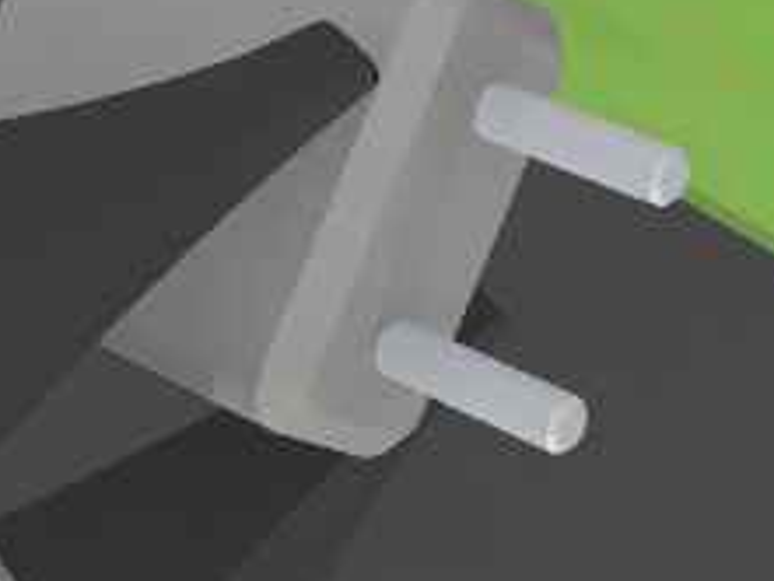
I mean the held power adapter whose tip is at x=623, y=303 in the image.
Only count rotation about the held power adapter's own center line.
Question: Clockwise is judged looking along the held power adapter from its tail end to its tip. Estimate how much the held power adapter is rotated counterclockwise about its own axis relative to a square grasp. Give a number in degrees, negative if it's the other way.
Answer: -27
